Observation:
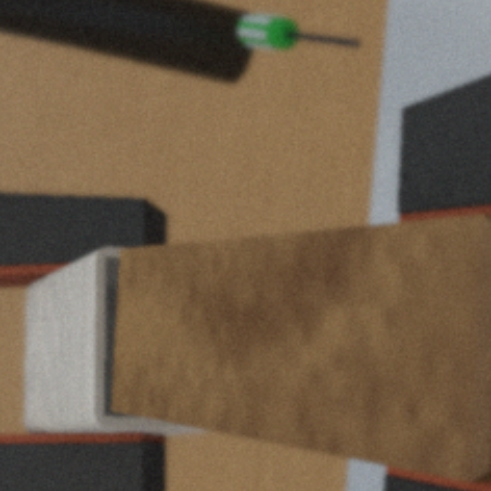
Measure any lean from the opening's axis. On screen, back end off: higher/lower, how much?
Lower, 7.6°

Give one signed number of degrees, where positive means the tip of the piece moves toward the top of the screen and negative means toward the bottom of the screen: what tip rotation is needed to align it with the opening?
-7.6

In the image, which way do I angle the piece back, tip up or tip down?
Tip down

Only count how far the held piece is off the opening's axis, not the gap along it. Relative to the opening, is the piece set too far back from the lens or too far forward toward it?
Too far forward toward the lens, 3.9 mm.

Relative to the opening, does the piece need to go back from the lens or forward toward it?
Back from the lens, 3.9 mm.
